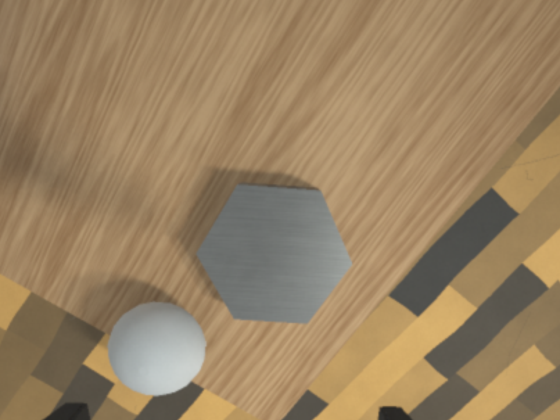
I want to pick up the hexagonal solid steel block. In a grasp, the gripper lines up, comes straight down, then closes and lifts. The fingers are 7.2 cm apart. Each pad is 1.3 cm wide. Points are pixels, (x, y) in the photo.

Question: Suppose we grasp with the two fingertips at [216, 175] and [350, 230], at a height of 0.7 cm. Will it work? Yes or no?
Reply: No
